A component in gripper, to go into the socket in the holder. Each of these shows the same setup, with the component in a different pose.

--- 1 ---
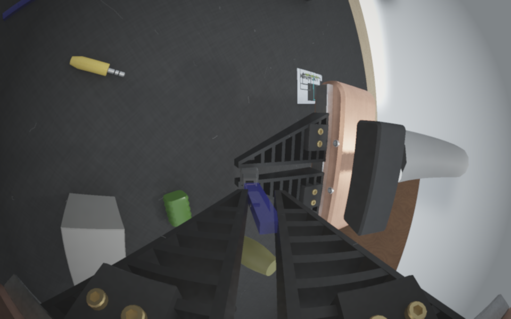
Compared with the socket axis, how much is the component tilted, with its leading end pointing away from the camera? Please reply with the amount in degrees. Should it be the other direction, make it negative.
-1

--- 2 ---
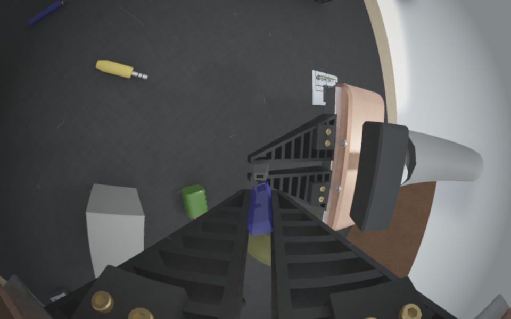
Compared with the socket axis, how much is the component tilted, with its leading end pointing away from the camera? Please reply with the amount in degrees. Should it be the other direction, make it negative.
0

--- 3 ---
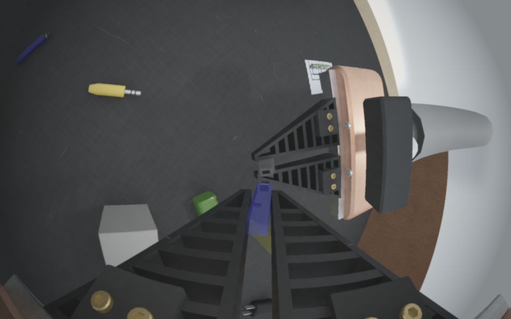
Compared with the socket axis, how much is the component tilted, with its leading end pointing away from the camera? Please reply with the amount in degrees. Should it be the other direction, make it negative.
0

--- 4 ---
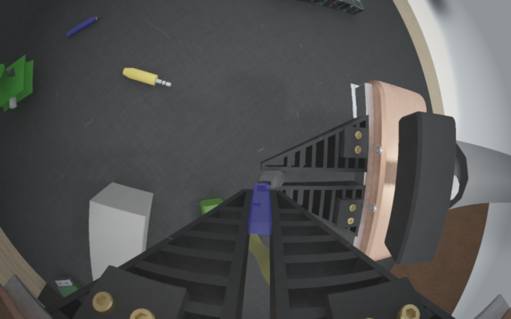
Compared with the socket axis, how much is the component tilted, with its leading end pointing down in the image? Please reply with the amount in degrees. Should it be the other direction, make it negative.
-9

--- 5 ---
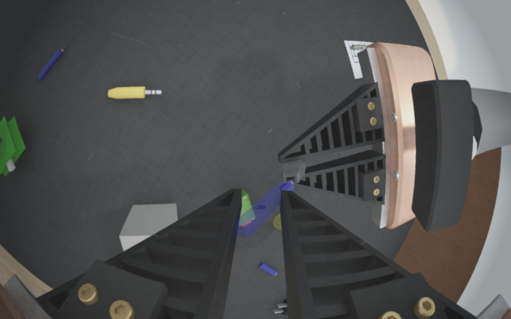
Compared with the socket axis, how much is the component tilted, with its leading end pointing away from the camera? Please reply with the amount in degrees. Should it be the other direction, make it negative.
-9

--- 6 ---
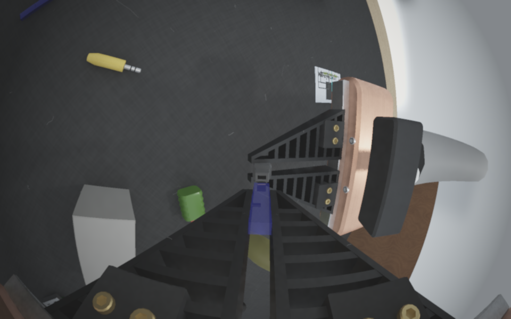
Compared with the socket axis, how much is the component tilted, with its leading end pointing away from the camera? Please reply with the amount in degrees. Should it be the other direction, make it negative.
0

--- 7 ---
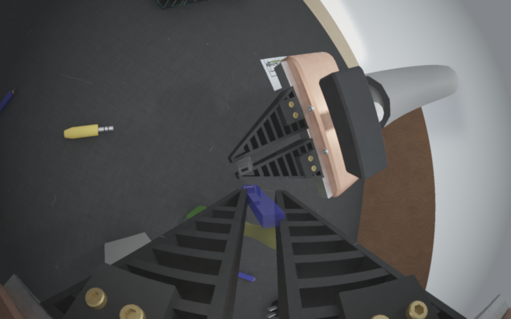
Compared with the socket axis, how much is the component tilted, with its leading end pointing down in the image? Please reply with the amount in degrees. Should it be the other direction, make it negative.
3

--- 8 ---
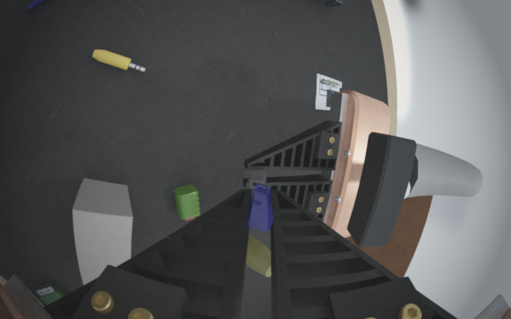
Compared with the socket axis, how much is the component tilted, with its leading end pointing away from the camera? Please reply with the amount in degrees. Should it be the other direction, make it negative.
4
